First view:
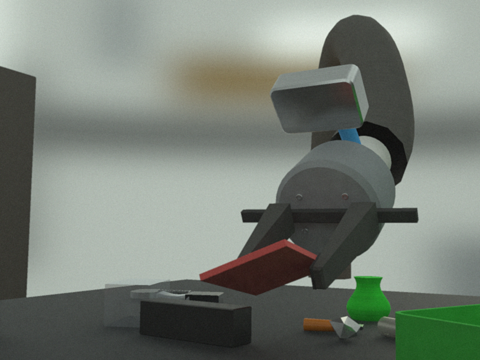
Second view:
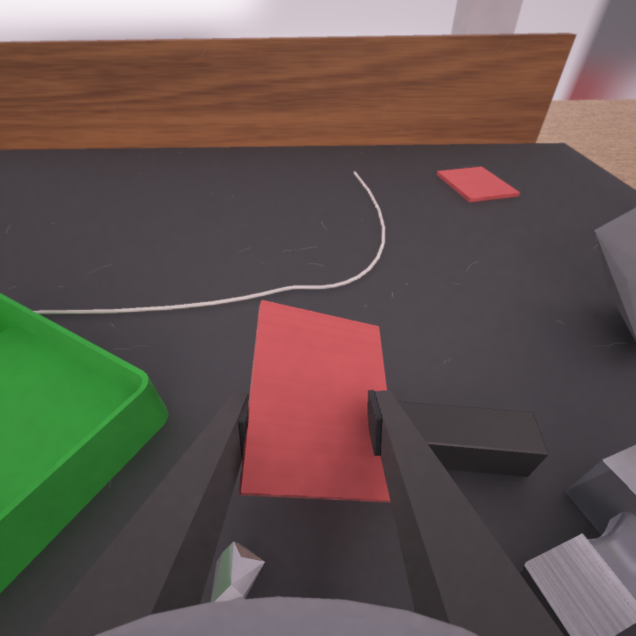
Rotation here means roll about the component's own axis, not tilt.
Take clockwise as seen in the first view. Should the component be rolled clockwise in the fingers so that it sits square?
yes
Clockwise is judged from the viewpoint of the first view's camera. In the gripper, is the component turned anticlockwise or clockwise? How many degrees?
anticlockwise, 22.4°
